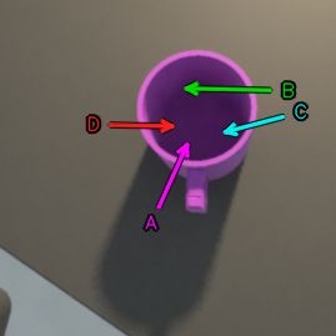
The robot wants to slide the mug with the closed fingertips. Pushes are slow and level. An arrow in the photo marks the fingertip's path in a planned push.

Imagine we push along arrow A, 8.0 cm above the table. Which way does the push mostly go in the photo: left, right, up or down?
up

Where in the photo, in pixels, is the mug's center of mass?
(200, 131)

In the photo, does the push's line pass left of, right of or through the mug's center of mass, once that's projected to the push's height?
Through it

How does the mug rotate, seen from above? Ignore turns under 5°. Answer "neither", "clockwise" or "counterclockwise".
neither
